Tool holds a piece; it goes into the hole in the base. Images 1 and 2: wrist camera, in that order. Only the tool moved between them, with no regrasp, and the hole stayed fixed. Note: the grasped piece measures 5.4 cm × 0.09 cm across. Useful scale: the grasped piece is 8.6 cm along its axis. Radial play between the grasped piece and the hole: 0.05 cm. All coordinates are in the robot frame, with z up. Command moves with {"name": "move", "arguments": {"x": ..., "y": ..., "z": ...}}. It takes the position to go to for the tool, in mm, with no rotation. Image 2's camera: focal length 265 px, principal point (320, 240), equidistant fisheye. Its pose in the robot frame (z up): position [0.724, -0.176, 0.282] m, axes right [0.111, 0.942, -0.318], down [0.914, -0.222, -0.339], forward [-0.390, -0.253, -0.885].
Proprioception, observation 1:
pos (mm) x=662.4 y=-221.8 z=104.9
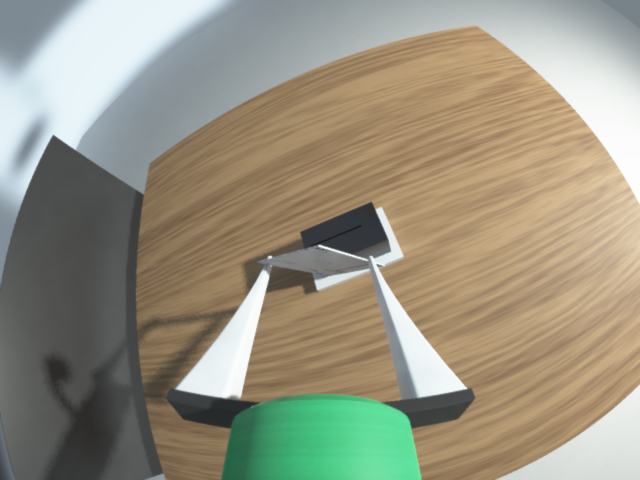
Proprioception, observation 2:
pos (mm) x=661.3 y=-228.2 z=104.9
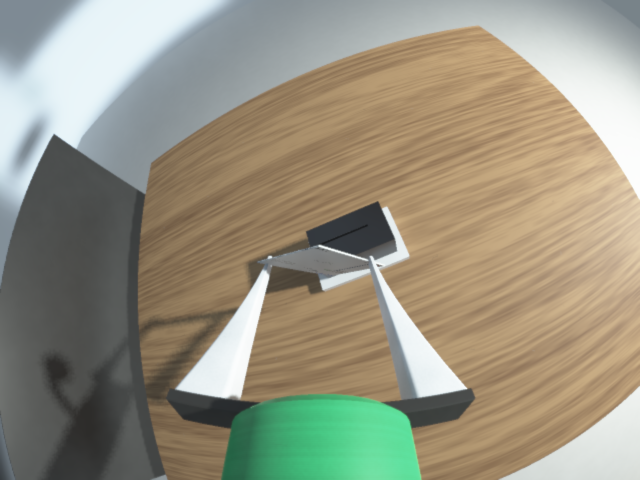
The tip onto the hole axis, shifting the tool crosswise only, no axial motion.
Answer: {"name": "move", "arguments": {"x": 619.6, "y": -239.2, "z": 104.9}}
